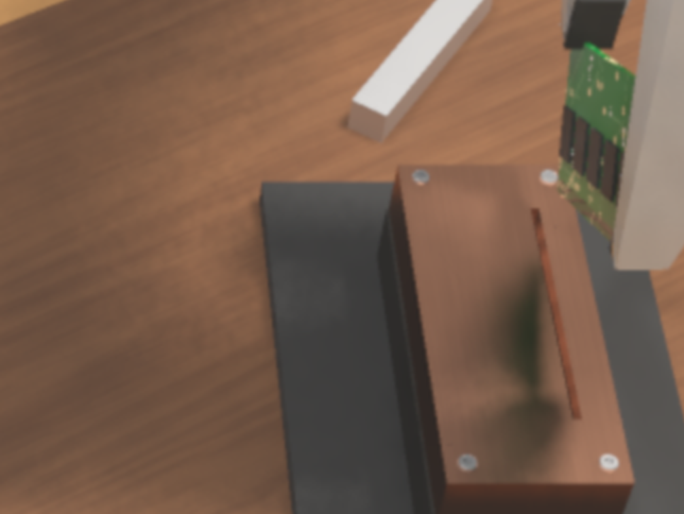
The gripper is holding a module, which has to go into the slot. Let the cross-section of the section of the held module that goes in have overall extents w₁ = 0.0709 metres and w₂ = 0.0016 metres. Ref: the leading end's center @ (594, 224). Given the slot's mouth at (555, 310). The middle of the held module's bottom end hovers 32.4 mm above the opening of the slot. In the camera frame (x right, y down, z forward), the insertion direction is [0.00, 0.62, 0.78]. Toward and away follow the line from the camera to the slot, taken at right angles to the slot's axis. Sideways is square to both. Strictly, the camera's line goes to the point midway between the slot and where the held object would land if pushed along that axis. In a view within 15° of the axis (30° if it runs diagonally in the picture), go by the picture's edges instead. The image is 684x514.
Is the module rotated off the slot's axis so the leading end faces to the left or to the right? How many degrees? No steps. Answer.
11° right
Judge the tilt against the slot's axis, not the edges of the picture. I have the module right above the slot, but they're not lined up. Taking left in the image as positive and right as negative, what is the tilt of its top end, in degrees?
11°
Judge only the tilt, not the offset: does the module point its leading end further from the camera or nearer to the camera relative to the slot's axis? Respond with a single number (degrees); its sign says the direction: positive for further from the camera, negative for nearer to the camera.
-32
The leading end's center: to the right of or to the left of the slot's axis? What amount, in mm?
3.2 mm right
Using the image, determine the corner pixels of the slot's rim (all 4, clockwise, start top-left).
(530, 210), (539, 210), (581, 417), (572, 417)
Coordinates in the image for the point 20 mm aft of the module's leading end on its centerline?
(602, 144)
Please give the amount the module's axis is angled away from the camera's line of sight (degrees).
77
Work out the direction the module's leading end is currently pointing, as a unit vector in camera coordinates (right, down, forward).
[-0.01, 0.95, 0.31]
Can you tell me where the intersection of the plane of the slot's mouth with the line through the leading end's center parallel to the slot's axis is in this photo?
(568, 311)
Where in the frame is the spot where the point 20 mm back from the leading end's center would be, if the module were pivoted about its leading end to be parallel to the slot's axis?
(611, 167)
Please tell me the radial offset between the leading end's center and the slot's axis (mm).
3.3
